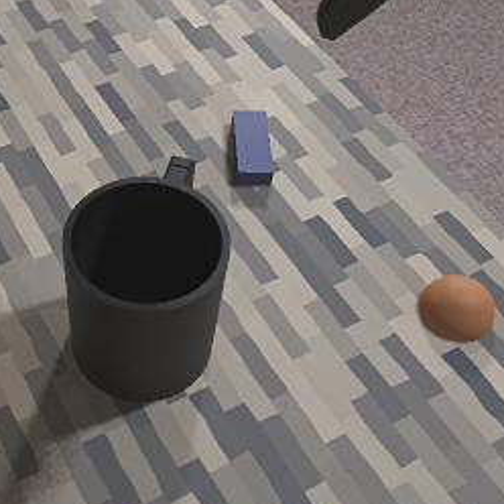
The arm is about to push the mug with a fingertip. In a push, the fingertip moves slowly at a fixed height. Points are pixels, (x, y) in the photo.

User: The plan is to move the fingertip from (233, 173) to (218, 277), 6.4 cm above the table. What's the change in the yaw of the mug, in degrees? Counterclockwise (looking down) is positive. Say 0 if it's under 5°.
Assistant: -14
